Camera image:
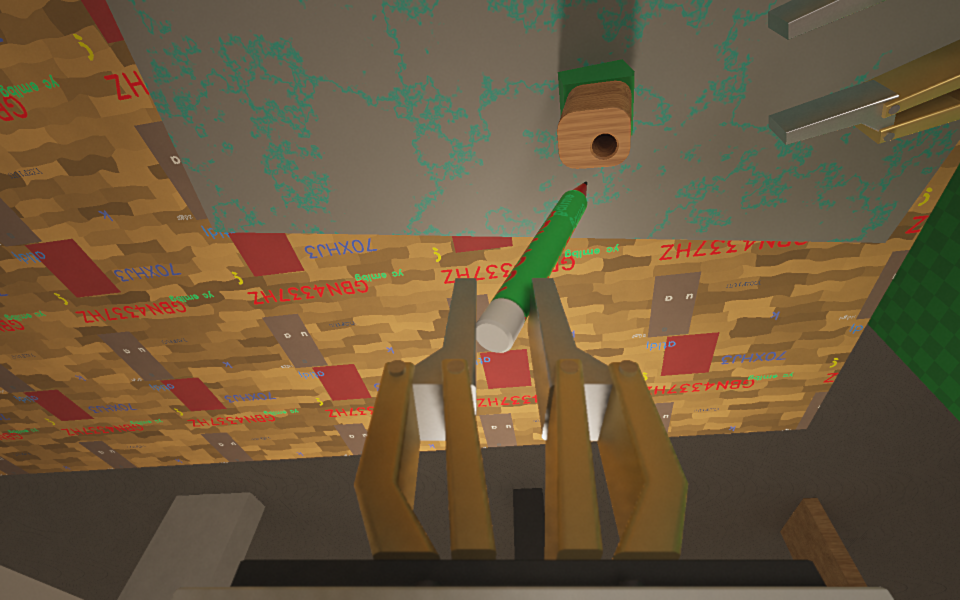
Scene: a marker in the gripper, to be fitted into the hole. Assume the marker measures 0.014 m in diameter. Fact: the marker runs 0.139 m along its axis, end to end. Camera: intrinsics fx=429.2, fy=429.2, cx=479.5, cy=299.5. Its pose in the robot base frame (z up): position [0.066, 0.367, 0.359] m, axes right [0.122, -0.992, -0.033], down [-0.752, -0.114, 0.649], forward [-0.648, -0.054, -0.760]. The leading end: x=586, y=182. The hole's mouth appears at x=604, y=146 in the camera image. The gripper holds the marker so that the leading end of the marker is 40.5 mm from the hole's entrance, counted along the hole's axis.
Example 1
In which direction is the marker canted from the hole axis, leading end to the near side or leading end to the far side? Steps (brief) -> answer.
Leading end at x=586, y=182
50 mm back along its center line: x=562, y=220
If it were straight, that would be at x=577, y=231
The difference has a component of 7.8 px to the near side
At about 1.79 px/mm, that's 7.8 / 1.79 = 4.4 mm
Its tail end leans asin(4.4 / 50) = 5° that way, so its leading end points to the far side
=> far side

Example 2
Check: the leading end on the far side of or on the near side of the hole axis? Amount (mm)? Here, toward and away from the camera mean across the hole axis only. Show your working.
Leading end at x=586, y=182, hole at x=604, y=146
Gap along the axis ≈ 40.5 mm
Pushed straight in, it lands at x=591, y=152
Its miss has a component of 7.0 px to the far side
Scale that way ≈ 1.58 px/mm
Offset = 7.0 / 1.58 = 4.4 mm
=> 4.4 mm to the far side

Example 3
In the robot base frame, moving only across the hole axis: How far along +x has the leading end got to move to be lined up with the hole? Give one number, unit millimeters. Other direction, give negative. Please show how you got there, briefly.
Move right ≈ 7.2 mm, along [0.15, -0.96, 0.22]
Move to the far side ≈ -4.4 mm, along [-0.99, -0.16, -0.04]
x: 7.2 × 0.15 + -4.4 × -0.99 = 5.4 mm
=> +5.4

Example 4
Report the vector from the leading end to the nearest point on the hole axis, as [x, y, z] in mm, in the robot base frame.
[5.4, -6.2, 1.8]

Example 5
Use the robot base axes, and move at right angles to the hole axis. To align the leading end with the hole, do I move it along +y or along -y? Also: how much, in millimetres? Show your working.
Move right ≈ 7.2 mm, along [0.15, -0.96, 0.22]
Move to the far side ≈ -4.4 mm, along [-0.99, -0.16, -0.04]
y: 7.2 × -0.96 + -4.4 × -0.16 = -6.2 mm
=> 6.2 mm -y

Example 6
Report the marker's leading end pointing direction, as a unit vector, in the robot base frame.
[0.01, -0.37, -0.93]

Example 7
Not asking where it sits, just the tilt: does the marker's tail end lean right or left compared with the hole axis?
left

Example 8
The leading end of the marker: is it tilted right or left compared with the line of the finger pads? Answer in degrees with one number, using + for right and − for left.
+24
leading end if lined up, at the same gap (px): x=600, y=176
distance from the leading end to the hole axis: 8.5 mm
